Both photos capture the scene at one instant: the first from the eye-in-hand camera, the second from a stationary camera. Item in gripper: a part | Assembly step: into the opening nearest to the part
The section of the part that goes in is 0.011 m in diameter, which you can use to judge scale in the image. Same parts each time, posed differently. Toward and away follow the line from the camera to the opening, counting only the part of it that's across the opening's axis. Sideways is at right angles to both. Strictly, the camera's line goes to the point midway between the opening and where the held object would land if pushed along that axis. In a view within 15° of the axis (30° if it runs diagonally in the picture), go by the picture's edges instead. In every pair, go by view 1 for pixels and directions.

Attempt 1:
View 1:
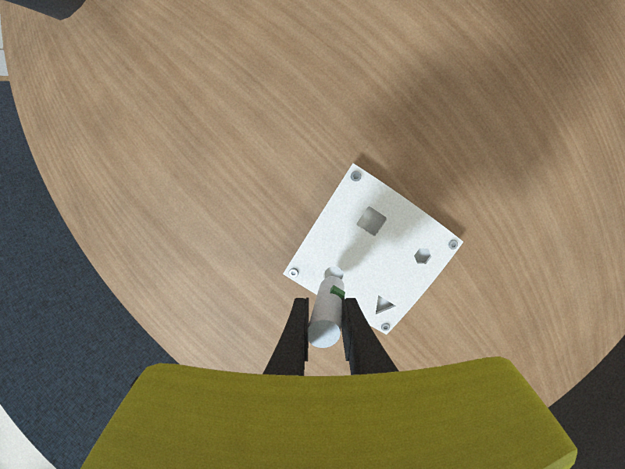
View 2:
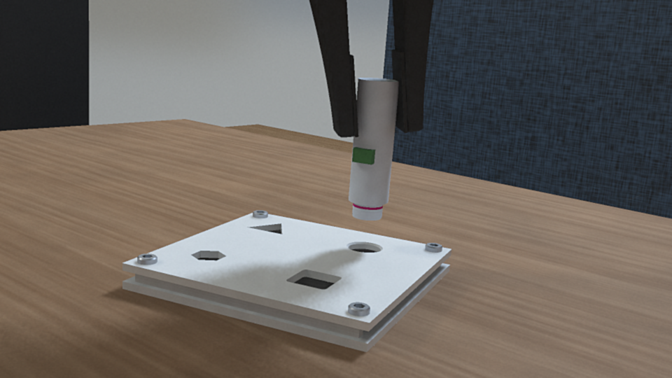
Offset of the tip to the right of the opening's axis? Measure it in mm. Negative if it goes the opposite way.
0.1

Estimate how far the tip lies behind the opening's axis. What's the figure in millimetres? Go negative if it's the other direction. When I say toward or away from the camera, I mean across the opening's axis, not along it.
0.2
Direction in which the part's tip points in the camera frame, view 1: [0.14, -0.28, 0.95]

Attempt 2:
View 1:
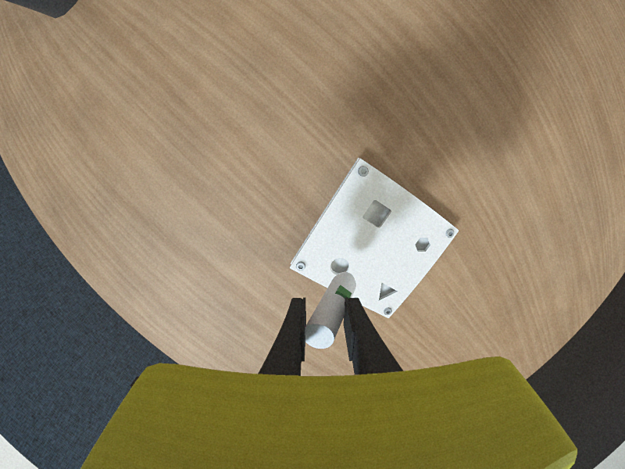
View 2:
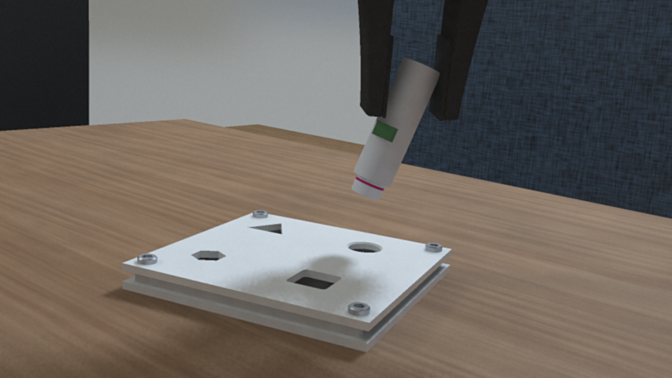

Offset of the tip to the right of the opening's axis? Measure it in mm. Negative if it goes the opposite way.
2.3

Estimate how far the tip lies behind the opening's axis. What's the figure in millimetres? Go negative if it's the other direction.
-1.6
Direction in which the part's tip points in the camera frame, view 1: [0.34, -0.38, 0.86]

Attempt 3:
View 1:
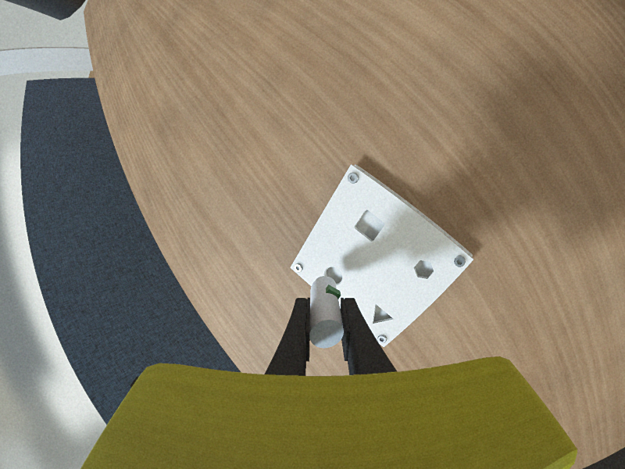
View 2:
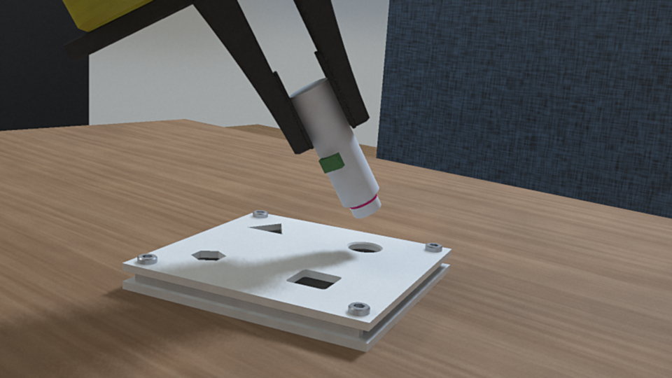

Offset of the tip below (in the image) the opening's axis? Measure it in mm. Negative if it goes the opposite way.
-0.4

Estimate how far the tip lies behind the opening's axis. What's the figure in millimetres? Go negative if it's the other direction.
-0.4
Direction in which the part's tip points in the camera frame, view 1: [0.00, -0.28, 0.96]
